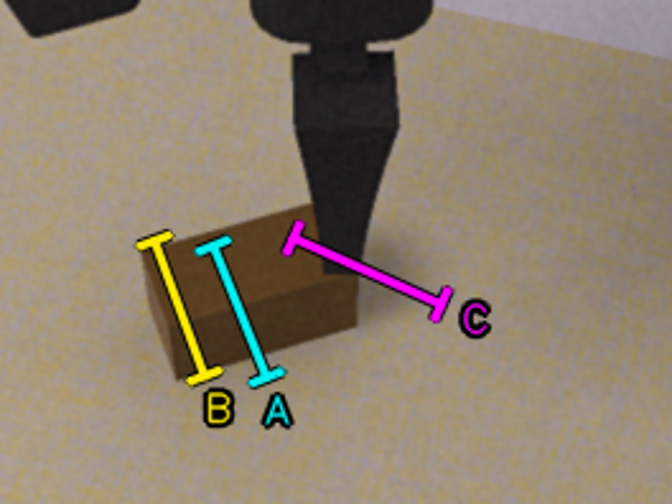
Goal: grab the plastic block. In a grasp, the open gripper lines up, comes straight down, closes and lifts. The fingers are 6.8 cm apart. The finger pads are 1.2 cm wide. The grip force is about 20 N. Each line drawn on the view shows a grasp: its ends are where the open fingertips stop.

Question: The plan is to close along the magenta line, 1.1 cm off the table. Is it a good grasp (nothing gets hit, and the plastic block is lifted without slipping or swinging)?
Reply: No
